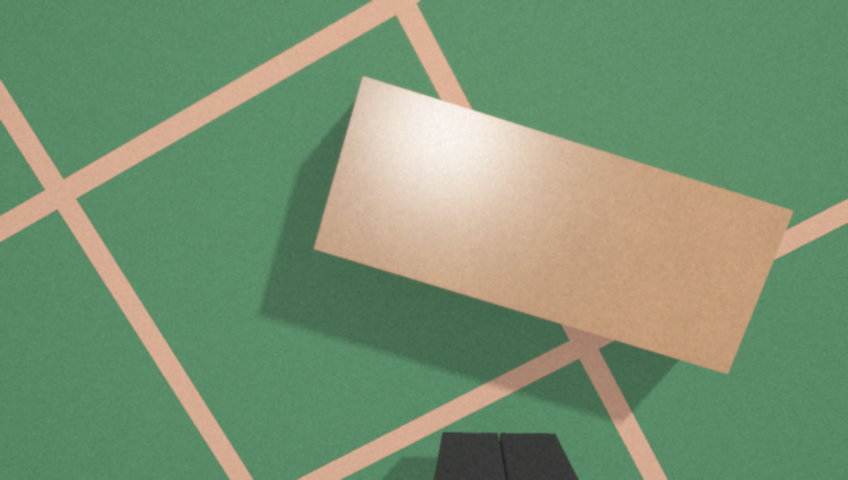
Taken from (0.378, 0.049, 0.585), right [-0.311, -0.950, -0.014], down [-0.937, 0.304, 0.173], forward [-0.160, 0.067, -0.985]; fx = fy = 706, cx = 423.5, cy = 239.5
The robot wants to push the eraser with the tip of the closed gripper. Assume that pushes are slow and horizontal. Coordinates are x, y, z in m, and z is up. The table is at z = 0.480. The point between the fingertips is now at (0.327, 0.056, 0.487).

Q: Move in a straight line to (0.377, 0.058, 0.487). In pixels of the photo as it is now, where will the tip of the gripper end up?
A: (379, 145)

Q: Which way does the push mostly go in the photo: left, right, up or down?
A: up

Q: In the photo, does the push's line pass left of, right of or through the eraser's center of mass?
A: Left of it

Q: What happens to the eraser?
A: It slides, and turns clockwise by about 30° (seen from above).
